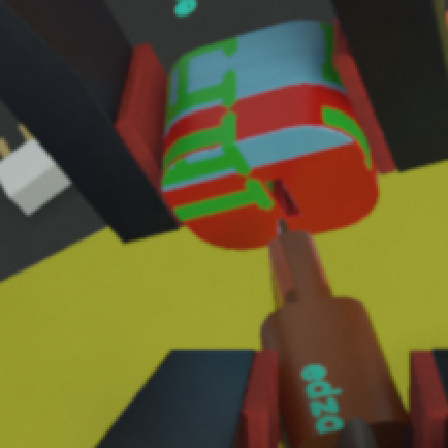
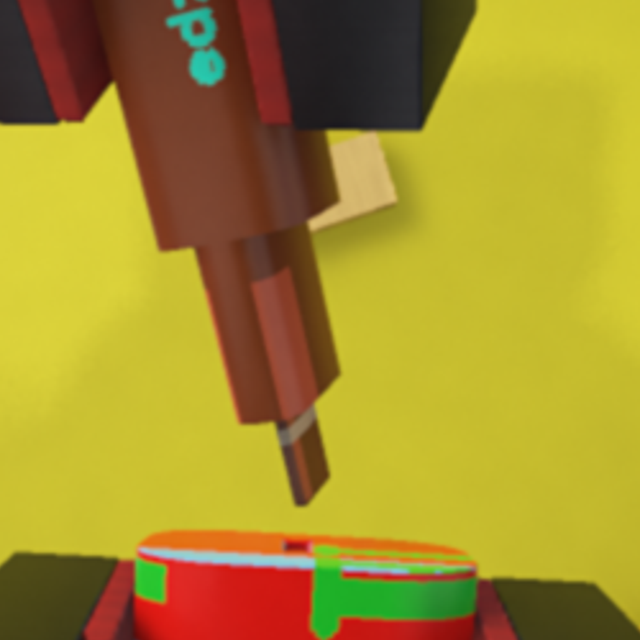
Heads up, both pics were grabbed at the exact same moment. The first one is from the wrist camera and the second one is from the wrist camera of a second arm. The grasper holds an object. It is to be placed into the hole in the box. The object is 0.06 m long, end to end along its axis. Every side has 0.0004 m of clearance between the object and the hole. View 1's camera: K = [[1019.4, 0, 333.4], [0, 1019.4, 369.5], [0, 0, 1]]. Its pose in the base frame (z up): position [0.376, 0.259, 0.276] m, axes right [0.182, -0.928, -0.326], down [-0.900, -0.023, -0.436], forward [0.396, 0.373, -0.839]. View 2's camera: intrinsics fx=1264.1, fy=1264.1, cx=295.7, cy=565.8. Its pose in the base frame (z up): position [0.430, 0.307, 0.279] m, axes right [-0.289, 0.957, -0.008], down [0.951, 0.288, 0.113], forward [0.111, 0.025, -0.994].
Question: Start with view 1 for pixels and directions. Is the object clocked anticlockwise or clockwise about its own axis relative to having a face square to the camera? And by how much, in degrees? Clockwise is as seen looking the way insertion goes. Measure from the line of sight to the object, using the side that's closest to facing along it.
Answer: Clockwise, 10°
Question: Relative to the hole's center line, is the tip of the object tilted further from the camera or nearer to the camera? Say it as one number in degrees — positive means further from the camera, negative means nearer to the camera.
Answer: 19
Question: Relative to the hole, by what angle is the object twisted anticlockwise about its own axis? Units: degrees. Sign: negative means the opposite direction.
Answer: -19
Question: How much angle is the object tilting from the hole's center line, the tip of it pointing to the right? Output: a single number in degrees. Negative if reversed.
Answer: -10
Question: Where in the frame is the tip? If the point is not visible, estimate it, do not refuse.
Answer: [282, 239]
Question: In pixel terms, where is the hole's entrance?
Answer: [282, 199]
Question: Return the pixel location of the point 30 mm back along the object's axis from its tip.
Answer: [337, 417]
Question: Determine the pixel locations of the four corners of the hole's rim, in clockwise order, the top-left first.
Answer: [264, 183], [278, 179], [300, 215], [286, 218]
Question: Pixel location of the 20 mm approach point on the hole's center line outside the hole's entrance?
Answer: [284, 349]
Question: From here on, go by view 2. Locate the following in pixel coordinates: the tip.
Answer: [313, 492]
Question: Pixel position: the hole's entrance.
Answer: [296, 545]
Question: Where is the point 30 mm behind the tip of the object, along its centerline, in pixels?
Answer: [213, 65]
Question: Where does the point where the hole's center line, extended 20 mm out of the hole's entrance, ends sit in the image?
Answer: [312, 262]
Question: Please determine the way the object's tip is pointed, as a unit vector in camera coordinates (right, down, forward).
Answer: [0.22, 0.91, 0.36]
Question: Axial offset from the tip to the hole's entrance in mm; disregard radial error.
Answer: 3.7 mm
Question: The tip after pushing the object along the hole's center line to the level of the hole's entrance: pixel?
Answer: [310, 542]
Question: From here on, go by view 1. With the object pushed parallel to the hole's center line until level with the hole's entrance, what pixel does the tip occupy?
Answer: [282, 213]
